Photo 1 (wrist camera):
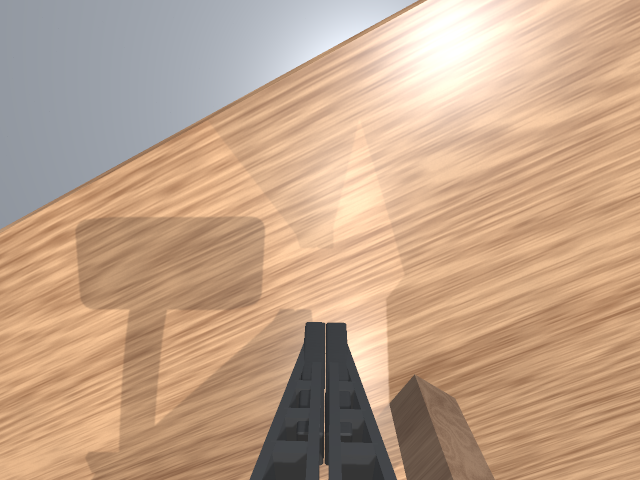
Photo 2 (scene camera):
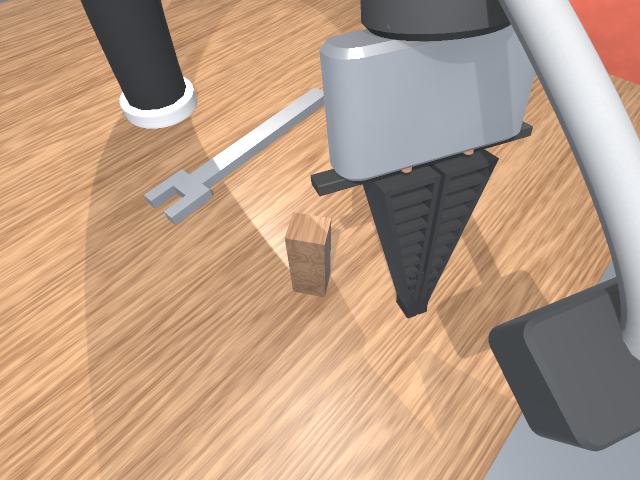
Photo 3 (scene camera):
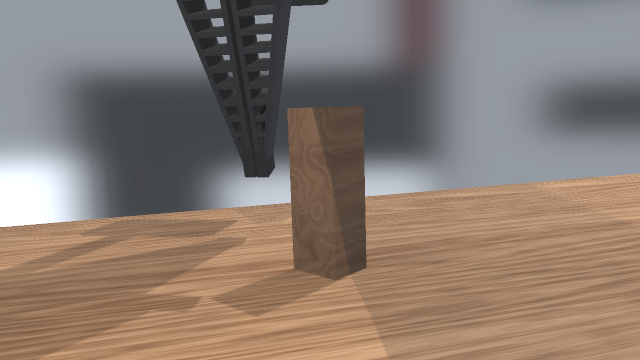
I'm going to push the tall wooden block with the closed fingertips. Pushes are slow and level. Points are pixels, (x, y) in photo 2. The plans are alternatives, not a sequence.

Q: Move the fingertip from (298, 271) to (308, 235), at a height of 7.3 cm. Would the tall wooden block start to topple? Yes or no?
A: Yes

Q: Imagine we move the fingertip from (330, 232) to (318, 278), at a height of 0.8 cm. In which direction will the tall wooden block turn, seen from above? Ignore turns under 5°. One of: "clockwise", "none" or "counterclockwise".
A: clockwise
